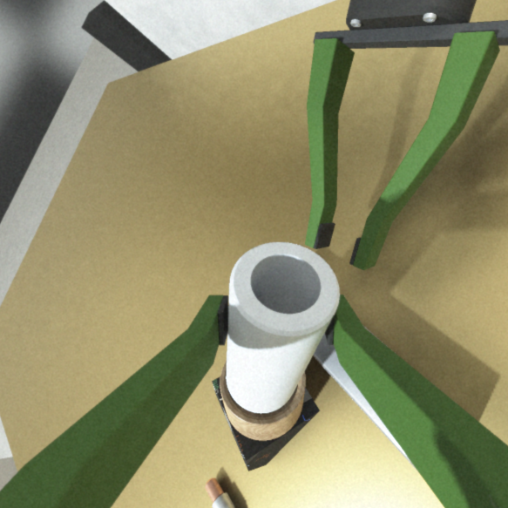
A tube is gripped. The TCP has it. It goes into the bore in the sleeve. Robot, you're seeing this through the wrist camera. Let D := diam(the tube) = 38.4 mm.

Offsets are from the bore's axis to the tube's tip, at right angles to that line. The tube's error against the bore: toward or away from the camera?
Toward
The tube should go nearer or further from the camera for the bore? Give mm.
Further, 6.6 mm.
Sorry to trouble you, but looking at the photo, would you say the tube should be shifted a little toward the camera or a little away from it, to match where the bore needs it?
away
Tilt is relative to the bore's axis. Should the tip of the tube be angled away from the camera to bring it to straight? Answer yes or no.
no
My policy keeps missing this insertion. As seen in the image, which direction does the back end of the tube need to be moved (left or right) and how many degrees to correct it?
Left, 7 degrees
